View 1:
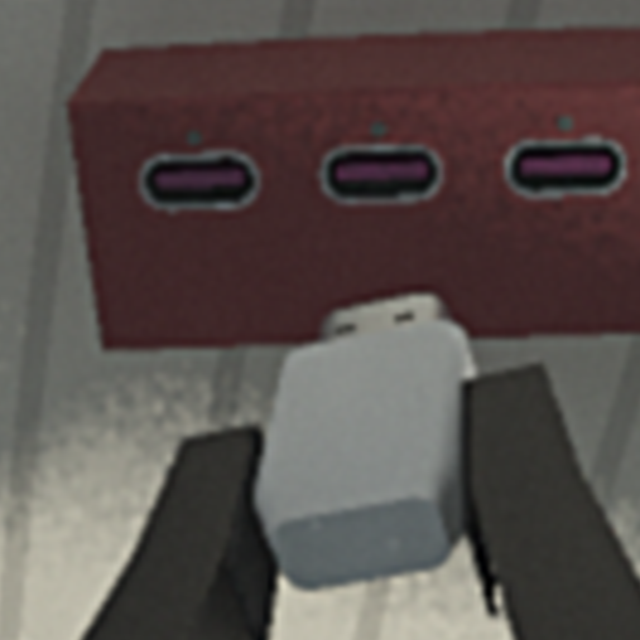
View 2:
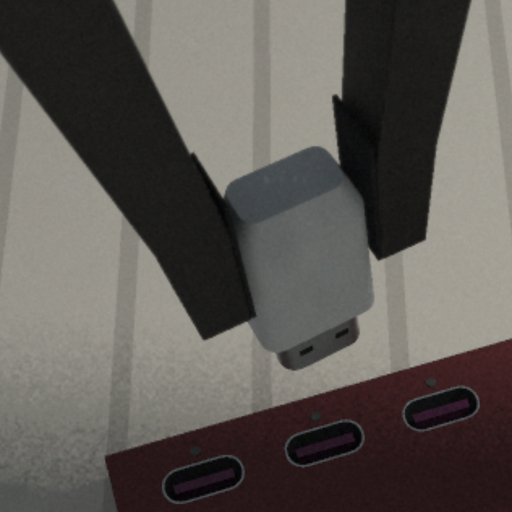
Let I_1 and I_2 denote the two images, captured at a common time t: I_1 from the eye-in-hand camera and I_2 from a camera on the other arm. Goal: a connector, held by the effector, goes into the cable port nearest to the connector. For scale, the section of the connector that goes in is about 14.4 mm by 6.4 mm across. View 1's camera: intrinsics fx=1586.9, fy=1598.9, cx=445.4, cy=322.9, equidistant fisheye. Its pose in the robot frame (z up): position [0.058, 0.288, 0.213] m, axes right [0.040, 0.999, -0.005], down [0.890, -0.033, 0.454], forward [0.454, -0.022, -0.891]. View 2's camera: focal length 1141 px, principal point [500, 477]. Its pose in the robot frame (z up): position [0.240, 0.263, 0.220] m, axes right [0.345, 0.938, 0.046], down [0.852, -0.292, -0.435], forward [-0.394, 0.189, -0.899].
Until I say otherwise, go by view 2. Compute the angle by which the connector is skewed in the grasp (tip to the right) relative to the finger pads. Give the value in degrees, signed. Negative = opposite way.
+1

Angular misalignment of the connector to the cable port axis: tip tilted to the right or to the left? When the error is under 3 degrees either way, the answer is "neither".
neither

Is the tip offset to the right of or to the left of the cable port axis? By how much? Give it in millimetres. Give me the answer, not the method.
Right, 2.2 mm

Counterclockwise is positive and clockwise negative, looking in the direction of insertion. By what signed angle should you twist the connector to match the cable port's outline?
-11°

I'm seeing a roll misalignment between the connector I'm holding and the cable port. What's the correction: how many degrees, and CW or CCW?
11° CW

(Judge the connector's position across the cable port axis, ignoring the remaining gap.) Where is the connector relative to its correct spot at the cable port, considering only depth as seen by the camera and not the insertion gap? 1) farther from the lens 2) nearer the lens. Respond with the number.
2

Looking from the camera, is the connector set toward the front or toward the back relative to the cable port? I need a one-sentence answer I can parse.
It is set toward the front.

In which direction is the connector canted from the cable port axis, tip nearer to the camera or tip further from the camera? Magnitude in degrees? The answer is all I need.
Further, 1 degree
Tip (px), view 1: [385, 327]
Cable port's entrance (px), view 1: [381, 173]
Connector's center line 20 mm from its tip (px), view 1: [374, 424]
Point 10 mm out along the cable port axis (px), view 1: [377, 203]
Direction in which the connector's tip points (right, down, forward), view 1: [0.02, -0.47, 0.88]
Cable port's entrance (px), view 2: [324, 443]
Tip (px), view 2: [318, 343]
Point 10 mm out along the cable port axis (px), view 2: [319, 418]
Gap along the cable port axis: 39.0 mm
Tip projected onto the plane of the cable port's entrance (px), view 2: [337, 451]
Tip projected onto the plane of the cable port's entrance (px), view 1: [396, 191]

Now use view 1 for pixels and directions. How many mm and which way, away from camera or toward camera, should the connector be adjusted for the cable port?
2.2 mm toward the camera.

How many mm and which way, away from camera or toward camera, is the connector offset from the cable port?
2.2 mm away from the camera.
